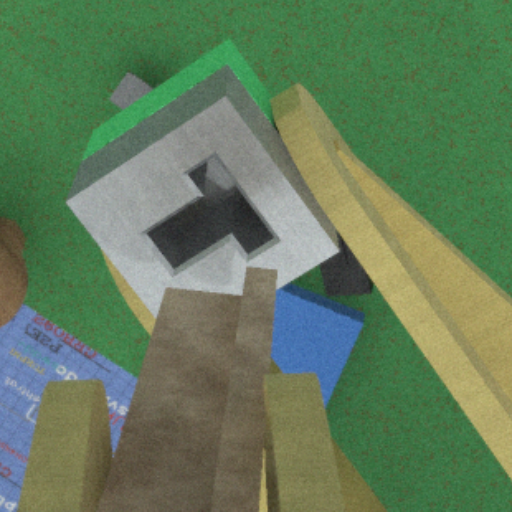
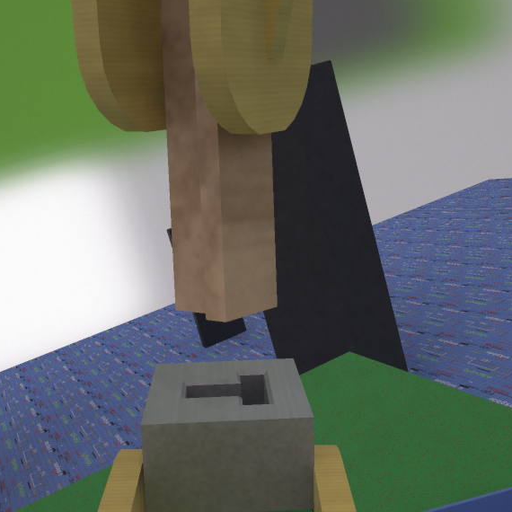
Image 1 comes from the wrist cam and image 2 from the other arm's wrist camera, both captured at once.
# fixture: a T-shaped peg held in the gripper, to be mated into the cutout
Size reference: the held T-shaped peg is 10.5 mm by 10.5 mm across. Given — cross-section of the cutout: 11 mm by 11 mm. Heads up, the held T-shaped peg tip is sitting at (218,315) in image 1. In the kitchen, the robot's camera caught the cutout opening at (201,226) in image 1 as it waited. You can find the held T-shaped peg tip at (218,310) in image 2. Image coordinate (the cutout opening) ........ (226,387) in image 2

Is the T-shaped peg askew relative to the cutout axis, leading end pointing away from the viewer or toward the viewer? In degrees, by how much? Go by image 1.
Away, 4°
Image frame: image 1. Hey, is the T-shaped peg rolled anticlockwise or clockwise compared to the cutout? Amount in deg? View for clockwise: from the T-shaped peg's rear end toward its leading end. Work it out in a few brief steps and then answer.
Across its leading end, its midline runs from (164,309) to (273,321)
Matched to the cutout, that would run from (174,342) to (263,287)
So it's rolled about 39° clockwise
Final answer: Clockwise, 39°
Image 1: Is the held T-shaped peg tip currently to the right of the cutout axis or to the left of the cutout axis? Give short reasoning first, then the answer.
Leading end at (218,315), cutout at (201,226)
Gap along the axis ≈ 12.0 mm
Pushed straight in, it lands at (221,261)
Its miss has a component of 22.3 px to the right
Scale that way ≈ 9.5 px/mm
Offset = 22.3 / 9.5 = 2.3 mm
Final answer: Right
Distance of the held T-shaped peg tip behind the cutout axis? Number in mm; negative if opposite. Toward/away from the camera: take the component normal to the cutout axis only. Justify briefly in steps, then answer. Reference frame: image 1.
Image 1: leading end at (218,315), cutout at (201,226)
Image 2: leading end at (218,310), cutout at (226,387)
Let g be the gap along the axis, d the offset away from image 1's camera, and s the offset to the right in image 1
s ≈ 2.3 mm
In image 1 it looks 8.2 mm out along the axis: 0.4 g + 0.92 d - 0.02 s = 8.2
In image 2 it looks 9.5 mm out along the axis: 0.93 g - 0.29 d - 0.24 s = 9.5
Solving: g = 12.0 mm, d = 3.8 mm
Final answer: 3.8
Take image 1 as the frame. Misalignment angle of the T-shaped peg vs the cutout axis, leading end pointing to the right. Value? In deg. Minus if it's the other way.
3
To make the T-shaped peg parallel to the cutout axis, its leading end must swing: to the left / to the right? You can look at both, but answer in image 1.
Left
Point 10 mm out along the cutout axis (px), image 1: (197,268)
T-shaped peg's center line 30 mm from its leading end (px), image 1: (186,489)
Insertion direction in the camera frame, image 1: [0.09, -0.25, 0.96]
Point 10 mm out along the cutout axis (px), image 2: (223,316)
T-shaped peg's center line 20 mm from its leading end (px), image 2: (211,148)
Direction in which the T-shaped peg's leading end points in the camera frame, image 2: [0.04, 0.99, 0.10]
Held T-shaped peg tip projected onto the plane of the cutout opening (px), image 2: (222,400)
